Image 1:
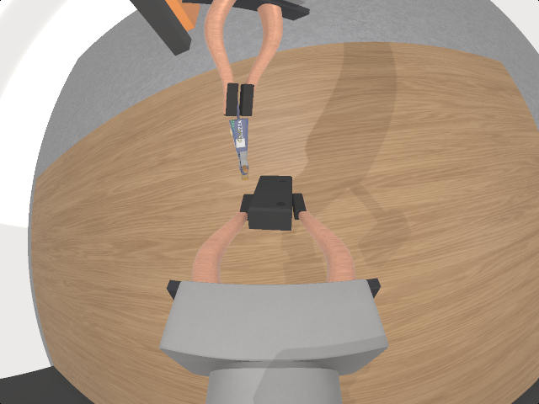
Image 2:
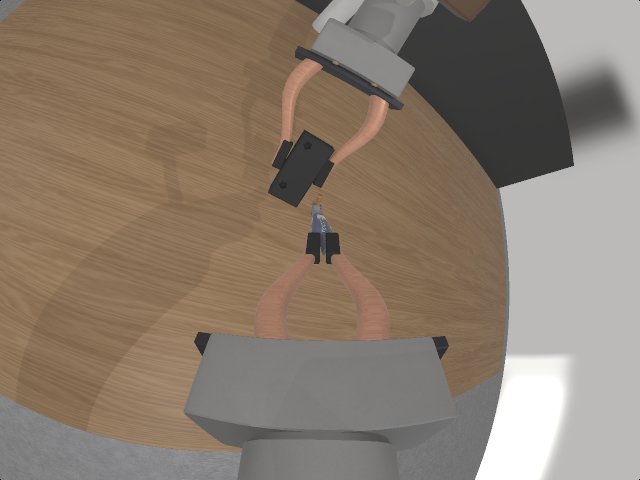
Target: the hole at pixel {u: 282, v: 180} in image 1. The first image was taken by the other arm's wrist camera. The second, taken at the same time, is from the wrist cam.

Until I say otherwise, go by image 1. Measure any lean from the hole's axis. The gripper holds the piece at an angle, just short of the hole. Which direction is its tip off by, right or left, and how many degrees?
Right, 3 degrees
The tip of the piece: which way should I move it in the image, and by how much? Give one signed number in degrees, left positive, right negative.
3°
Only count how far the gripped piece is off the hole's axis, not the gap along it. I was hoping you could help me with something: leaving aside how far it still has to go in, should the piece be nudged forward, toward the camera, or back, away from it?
forward
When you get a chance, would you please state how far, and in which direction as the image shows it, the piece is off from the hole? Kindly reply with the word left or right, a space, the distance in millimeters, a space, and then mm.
left 31.5 mm
